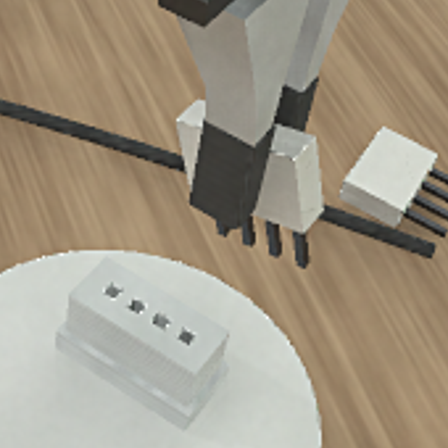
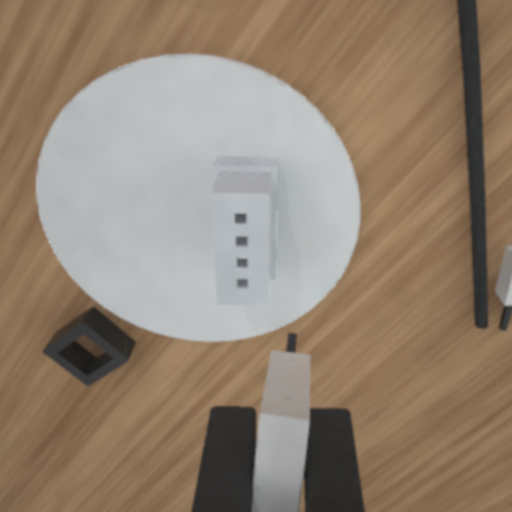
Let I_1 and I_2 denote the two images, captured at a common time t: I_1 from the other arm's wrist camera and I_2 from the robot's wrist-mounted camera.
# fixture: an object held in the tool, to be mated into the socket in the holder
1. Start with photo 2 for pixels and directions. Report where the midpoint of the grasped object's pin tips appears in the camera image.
(288, 378)
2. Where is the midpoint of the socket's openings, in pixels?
(241, 253)
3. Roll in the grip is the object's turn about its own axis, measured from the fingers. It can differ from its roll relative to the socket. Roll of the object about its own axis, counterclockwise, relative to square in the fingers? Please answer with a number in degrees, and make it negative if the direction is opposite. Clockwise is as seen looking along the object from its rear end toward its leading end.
-4.2
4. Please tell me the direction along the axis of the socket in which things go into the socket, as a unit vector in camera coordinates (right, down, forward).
[0.00, -0.42, 0.91]
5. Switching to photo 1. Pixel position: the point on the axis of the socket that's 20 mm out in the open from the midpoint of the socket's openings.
(157, 267)
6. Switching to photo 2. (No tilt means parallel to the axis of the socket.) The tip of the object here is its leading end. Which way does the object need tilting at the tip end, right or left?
Left
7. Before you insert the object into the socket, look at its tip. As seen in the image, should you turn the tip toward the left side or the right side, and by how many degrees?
The left side, 4.6 degrees
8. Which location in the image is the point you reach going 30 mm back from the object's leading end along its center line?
(279, 462)
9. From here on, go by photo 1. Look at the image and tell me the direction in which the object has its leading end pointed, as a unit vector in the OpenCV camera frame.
[0.25, 0.74, 0.63]
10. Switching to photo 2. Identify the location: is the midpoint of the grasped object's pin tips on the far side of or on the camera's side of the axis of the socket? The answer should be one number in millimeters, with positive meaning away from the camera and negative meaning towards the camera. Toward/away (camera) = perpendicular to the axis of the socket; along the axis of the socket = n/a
19.7
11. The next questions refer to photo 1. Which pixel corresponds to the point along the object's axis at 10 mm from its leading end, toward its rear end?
(258, 219)
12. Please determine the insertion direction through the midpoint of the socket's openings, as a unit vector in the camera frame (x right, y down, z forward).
[-0.02, 0.67, 0.75]
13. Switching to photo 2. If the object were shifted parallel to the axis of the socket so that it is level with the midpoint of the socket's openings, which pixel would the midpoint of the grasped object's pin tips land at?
(288, 306)
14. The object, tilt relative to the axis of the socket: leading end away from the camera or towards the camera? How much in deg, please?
Away, 16.6°
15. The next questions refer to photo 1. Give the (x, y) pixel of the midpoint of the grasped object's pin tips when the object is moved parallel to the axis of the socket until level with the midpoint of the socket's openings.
(243, 316)
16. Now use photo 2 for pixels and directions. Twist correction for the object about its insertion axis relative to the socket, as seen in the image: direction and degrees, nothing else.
counterclockwise 3.7°
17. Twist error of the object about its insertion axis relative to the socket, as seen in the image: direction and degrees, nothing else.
clockwise 3.7°
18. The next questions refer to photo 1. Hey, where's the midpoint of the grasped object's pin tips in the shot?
(262, 248)
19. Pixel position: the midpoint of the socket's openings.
(149, 313)
